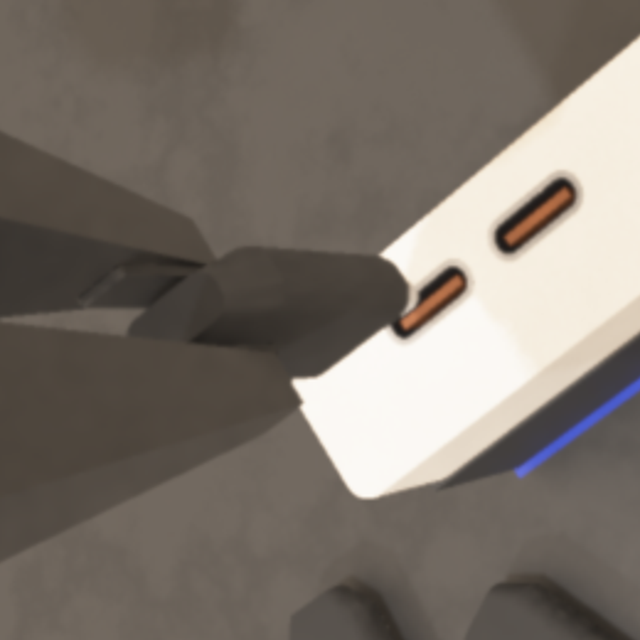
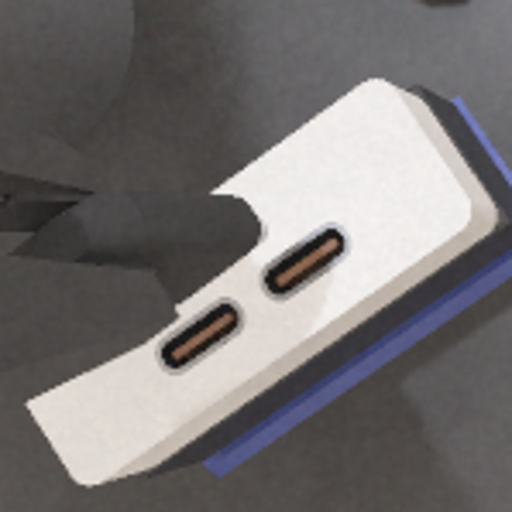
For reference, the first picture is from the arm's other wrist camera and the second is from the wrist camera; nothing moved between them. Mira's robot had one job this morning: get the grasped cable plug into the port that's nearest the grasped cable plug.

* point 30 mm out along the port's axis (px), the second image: [232, 259]
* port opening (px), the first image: [428, 302]
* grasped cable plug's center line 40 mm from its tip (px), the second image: [64, 254]

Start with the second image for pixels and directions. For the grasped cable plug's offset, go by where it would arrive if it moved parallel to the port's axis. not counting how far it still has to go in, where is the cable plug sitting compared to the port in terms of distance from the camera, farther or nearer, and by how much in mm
farther, 4.4 mm

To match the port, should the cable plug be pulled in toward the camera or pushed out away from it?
Pulled in
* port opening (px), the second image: [305, 262]
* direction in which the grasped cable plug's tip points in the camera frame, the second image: [0.26, -0.03, 0.97]
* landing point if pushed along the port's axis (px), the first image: [454, 312]

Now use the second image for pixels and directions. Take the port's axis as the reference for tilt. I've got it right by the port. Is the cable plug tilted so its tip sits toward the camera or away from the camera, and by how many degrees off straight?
Tip toward the camera, 6°
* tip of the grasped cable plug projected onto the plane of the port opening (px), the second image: [279, 253]
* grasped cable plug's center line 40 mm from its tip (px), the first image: [197, 319]
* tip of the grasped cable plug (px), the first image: [372, 317]
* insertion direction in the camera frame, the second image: [0.16, 0.00, 0.99]
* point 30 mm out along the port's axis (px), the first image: [305, 309]

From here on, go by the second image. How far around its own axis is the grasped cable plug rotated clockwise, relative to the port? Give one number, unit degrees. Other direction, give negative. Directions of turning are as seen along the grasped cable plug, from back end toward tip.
0

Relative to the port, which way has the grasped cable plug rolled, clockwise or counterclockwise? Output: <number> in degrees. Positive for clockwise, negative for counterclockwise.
0
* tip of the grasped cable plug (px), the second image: [228, 250]
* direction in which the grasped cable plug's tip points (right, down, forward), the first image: [0.26, -0.03, 0.97]

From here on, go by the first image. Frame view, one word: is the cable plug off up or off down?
down

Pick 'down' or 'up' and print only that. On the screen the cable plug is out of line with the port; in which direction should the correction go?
up
